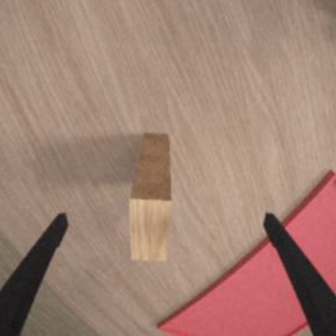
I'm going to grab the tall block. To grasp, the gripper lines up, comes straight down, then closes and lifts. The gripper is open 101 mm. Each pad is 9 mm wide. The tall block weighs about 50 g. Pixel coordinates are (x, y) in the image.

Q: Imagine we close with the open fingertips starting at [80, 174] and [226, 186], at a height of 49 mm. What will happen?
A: It's held firmly, and lifts cleanly.
